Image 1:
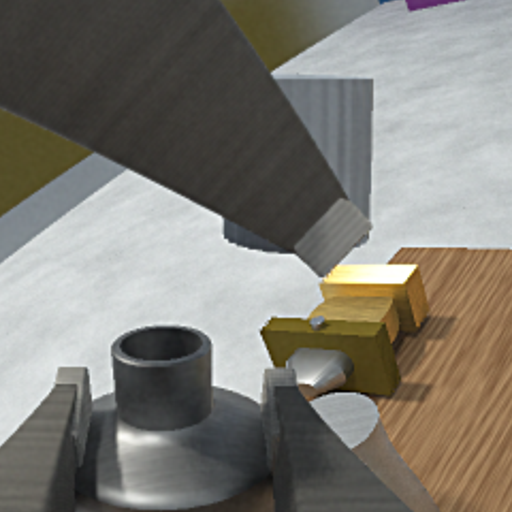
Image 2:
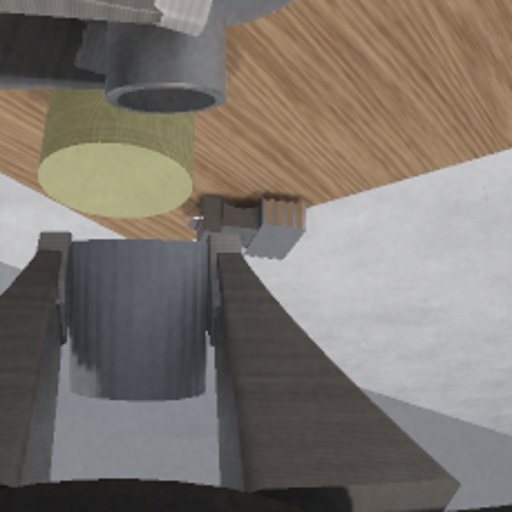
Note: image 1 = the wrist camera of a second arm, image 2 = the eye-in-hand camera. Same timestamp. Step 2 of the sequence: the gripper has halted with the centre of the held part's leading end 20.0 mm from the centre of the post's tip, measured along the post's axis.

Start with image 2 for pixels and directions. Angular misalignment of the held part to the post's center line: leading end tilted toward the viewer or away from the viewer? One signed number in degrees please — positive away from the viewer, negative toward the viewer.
0
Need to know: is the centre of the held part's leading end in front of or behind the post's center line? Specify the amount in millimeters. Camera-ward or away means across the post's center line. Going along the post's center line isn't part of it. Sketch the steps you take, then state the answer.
Image 2: leading end at (139, 243), post at (165, 101)
Image 1: leading end at (295, 234), post at (161, 343)
Let g be the gap along the axis, d the offset away from image 2's camera, and s the offset to the right in image 2
s ≈ -4.0 mm
In image 2 it looks 25.1 mm out along the axis: 0.97 g + 0.25 d = 25.1
In image 1 it looks 23.3 mm across the axis (right is positive): 1.0 d - 0.03 s = 23.3
Solving: g = 19.9 mm, d = 23.2 mm
Answer: 23.2 mm behind
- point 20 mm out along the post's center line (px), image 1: (155, 234)
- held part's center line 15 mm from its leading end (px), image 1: (296, 144)
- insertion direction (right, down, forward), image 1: [0.05, 0.89, 0.45]
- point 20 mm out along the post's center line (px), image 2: (164, 235)
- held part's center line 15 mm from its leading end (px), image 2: (138, 327)
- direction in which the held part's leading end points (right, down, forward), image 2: [0.01, -1.00, 0.07]
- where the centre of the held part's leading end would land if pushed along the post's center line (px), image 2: (141, 132)
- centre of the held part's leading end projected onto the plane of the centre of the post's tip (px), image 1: (293, 343)
